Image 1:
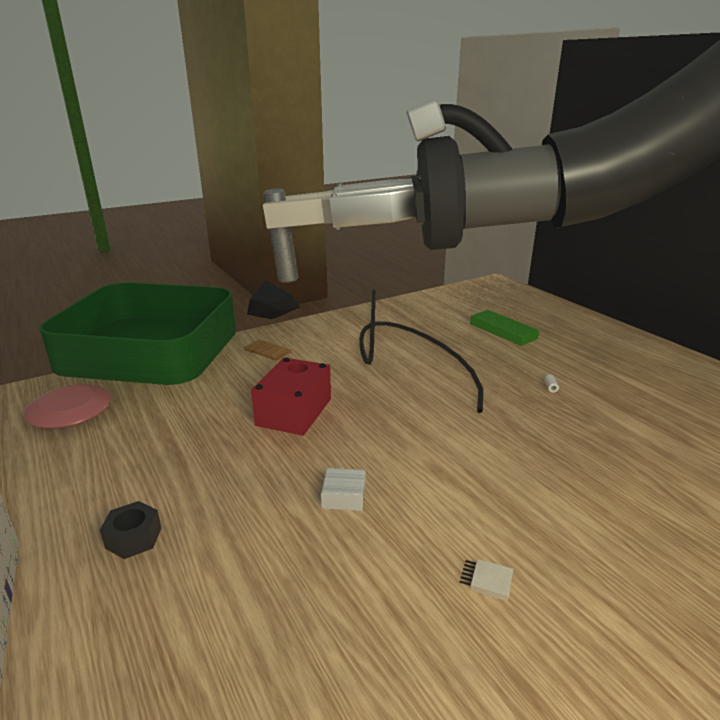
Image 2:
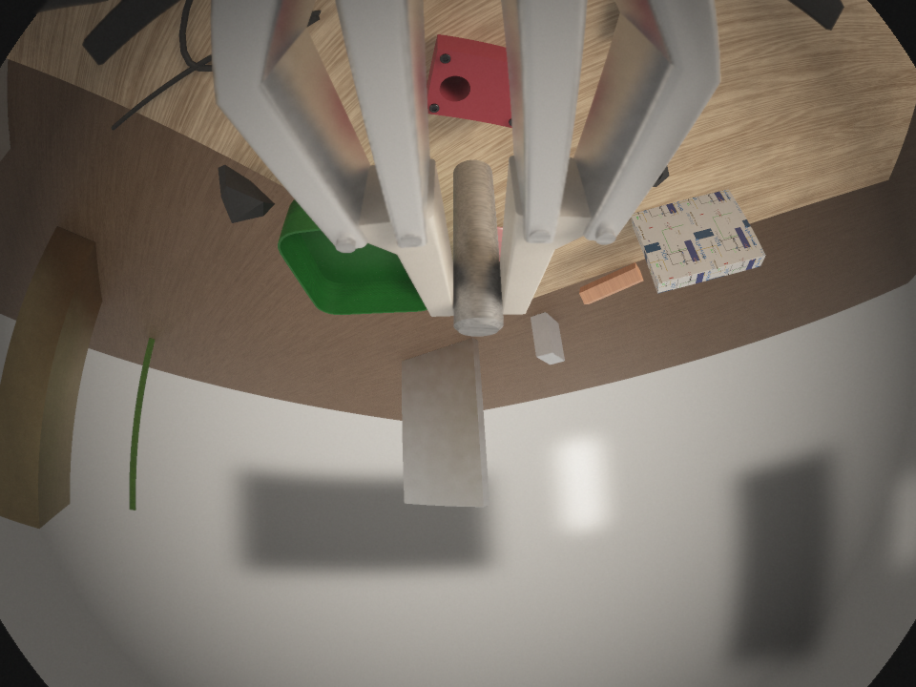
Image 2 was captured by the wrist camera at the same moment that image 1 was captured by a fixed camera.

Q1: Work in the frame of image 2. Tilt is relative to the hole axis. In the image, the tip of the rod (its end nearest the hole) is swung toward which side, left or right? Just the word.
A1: right
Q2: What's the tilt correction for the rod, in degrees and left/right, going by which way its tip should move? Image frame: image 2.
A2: 3° left
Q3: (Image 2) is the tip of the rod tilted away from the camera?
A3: no
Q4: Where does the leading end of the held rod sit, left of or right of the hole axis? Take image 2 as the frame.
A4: Right
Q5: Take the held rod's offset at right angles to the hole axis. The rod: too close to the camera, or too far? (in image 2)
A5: Too far
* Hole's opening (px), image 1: (297, 368)
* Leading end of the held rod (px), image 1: (288, 280)
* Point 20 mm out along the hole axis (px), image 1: (296, 348)
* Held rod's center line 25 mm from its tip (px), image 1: (283, 251)
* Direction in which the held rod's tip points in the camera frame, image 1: [0.11, 0.90, 0.41]
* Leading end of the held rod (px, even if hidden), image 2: (472, 170)
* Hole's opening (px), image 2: (455, 88)
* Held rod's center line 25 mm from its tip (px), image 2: (474, 213)
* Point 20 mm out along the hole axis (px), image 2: (456, 102)
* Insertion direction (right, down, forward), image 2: [-0.05, -0.93, 0.37]
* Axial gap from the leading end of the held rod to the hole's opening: 86.0 mm
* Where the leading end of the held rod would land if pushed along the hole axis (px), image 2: (461, 91)
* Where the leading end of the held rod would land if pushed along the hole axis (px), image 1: (294, 369)
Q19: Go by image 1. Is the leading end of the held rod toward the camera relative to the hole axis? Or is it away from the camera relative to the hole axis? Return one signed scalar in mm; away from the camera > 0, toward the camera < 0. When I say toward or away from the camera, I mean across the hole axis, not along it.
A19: -3.2
